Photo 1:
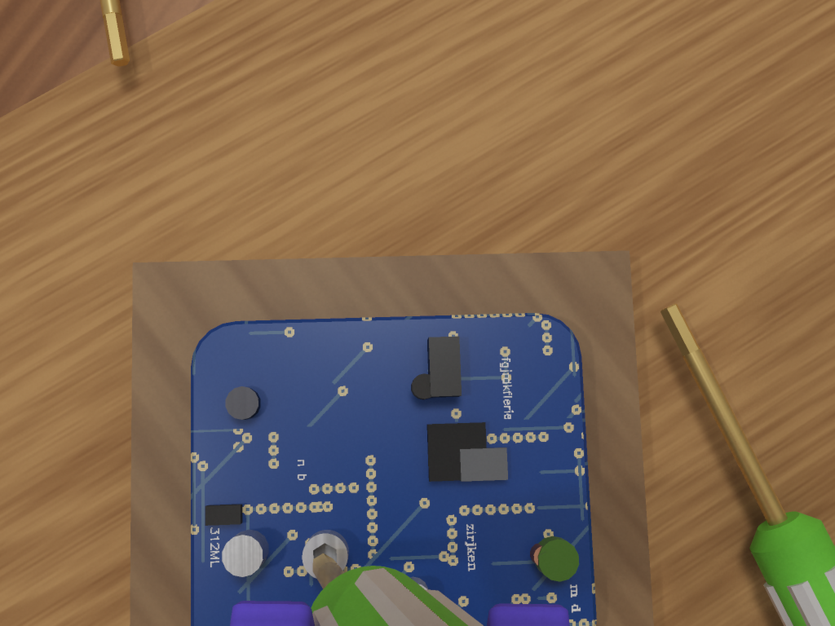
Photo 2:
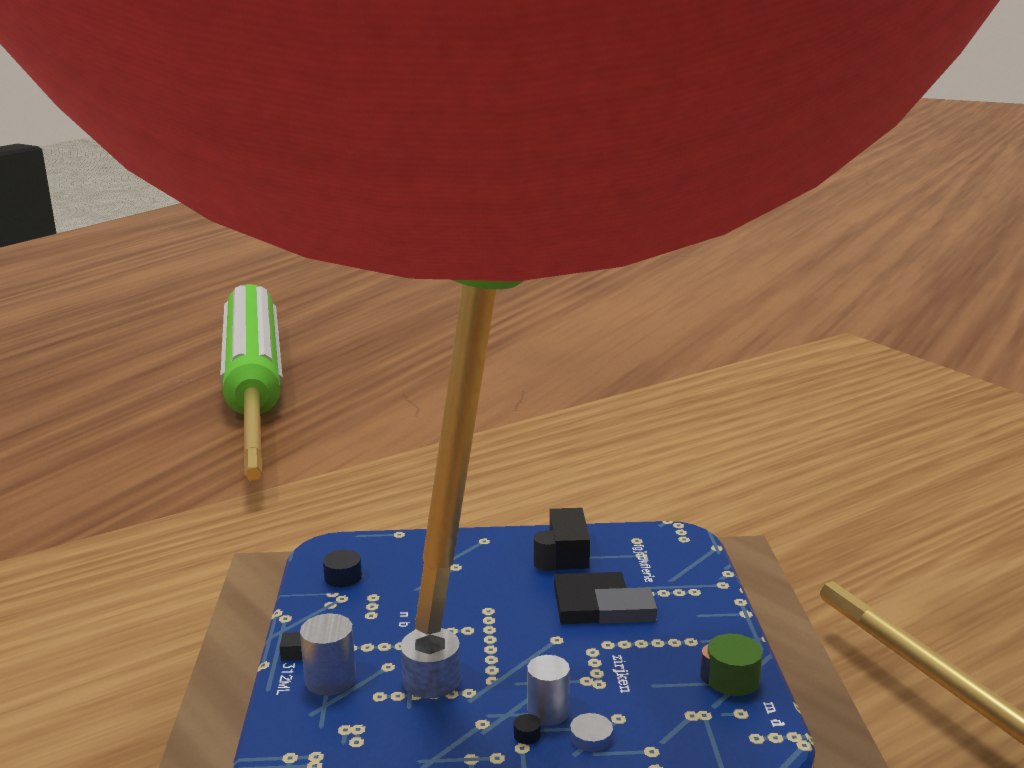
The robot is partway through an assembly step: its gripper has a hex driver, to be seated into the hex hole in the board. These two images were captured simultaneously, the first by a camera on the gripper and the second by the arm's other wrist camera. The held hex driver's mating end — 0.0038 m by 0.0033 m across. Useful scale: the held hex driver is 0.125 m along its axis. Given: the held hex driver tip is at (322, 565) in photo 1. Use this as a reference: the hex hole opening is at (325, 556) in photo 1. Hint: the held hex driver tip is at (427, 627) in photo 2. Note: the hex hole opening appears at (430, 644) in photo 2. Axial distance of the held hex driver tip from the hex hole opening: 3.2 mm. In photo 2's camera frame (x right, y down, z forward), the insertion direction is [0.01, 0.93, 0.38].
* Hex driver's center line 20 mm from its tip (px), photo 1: (337, 586)
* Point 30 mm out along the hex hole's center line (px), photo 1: (311, 588)
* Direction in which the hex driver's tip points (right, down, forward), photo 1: [-0.20, 0.12, 0.97]
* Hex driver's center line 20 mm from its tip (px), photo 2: (448, 488)
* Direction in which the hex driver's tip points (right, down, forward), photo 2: [-0.15, 0.92, 0.37]
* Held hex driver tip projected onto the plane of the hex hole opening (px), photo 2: (428, 648)
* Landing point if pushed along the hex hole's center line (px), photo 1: (324, 562)
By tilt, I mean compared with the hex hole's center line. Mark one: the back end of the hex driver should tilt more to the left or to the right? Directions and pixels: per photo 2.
left
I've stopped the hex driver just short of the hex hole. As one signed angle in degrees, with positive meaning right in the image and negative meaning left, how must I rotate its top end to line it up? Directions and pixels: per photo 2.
-9°
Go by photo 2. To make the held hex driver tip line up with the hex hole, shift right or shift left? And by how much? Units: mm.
0.2 mm right
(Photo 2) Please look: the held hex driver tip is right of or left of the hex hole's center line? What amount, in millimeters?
0.2 mm left
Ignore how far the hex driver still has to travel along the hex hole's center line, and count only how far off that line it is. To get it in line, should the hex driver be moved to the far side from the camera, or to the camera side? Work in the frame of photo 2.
To the far side from the camera, 0.9 mm.
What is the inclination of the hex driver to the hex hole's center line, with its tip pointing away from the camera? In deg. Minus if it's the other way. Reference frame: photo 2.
1
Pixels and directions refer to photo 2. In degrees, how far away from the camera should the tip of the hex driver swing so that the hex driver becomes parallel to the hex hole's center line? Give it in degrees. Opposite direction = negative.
-1
